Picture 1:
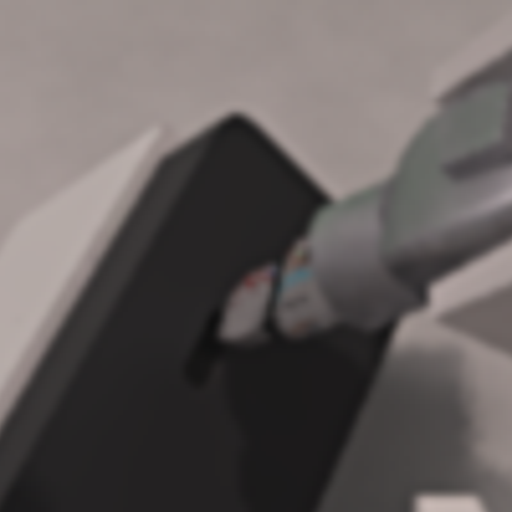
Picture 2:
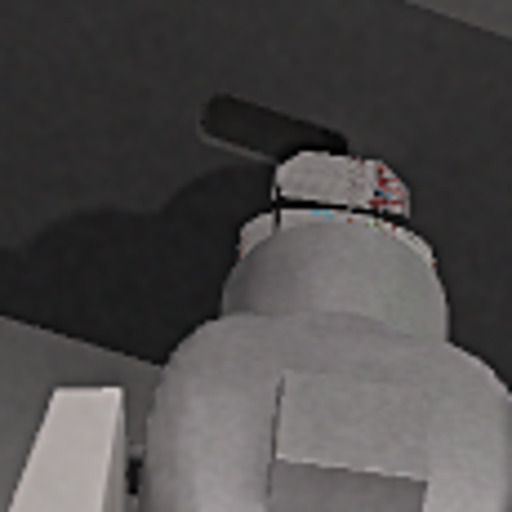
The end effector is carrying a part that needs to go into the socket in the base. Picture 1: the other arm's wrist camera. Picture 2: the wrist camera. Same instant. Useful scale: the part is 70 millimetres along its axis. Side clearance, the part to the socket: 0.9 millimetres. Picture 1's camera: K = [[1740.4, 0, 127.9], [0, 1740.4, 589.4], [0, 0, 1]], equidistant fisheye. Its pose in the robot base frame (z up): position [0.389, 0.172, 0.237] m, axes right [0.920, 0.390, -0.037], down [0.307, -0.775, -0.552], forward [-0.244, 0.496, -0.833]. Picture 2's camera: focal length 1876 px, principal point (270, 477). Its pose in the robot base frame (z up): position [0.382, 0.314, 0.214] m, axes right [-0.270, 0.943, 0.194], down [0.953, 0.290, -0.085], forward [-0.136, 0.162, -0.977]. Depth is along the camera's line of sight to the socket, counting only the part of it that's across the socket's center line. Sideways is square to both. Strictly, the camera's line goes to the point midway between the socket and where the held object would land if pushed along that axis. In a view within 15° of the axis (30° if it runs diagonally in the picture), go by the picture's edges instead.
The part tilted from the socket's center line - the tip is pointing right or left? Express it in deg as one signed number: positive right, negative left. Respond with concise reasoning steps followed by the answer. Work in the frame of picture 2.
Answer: Tip at (340, 165)
50 mm back along its center line: (326, 481)
If it were straight, that would be at (338, 452)
The difference has a component of 11.0 px left
At about 13.27 px/mm, that's 11.0 / 13.27 = 0.8 mm
Its rear end leans asin(0.8 / 50) = 1° that way, so its tip points right
Answer: 1
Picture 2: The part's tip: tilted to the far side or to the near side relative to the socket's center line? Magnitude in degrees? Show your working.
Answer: If it were straight, the part would be seen about 25° from end-on
It's seen about 28° from end-on
Its rear end leans 28 - 25 = 3° to the far side, so its tip points to the near side
Answer: 3 degrees to the near side
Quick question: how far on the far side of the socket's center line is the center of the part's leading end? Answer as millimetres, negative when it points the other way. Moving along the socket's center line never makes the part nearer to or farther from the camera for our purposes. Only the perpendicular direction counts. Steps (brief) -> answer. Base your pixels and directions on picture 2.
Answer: Picture 2: tip at (340, 165), socket at (274, 137)
Picture 1: tip at (230, 318), socket at (210, 349)
Let g be the gap along the axis, d the offset away from picture 2's camera, and s the offset to the right in picture 2
s ≈ 6.5 mm
In picture 2 it looks 2.1 mm out along the axis: 0.41 g + 0.91 d - 0.04 s = 2.1
In picture 1 it looks 4.7 mm out along the axis: 0.69 g + 0.51 d + 0.51 s = 4.7
Solving: g = 0.1 mm, d = 2.5 mm
Answer: 2.5
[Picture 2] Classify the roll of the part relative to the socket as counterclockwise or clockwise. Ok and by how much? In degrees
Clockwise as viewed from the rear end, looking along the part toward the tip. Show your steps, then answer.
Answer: Across its tip, its midline runs from (299, 158) to (382, 171)
Matched to the socket, that would run from (301, 151) to (379, 178)
So it's rolled about 11° counterclockwise
Answer: 11 degrees counterclockwise
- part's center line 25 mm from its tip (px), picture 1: (346, 268)
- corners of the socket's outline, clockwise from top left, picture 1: (217, 306), (238, 326), (204, 392), (182, 373)
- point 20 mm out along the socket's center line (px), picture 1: (297, 305)
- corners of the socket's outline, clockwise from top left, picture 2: (211, 92), (353, 140), (336, 181), (196, 134)
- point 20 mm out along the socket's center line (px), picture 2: (267, 233)
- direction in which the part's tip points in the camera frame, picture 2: [0.05, -0.61, 0.79]
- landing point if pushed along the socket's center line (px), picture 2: (340, 163)
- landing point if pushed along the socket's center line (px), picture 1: (229, 319)
